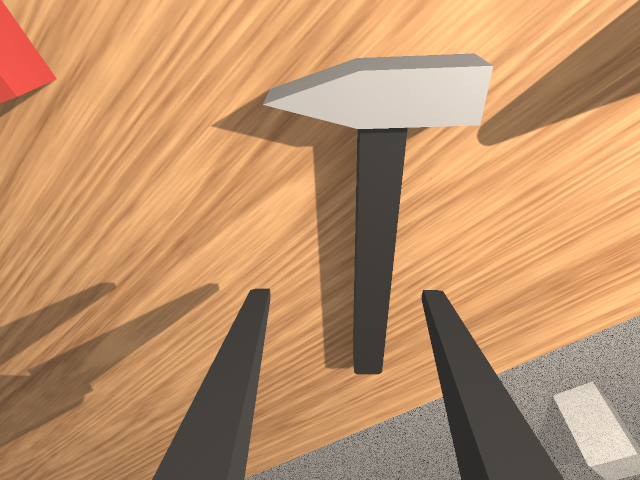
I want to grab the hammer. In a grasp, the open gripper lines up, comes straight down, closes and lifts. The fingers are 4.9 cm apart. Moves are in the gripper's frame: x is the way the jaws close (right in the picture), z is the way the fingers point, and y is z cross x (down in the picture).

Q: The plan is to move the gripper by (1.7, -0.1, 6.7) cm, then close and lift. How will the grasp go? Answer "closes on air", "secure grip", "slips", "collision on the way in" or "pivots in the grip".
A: secure grip

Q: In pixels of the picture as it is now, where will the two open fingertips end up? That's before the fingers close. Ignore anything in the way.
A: (324, 186) and (430, 186)

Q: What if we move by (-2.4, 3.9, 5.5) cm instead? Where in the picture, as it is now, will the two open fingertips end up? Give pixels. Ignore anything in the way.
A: (243, 268) and (340, 268)

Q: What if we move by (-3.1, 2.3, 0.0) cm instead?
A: (191, 336) and (325, 337)

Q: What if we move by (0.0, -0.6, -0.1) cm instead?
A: (268, 280) and (425, 281)

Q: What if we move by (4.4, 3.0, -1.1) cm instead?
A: (399, 376) and (541, 378)
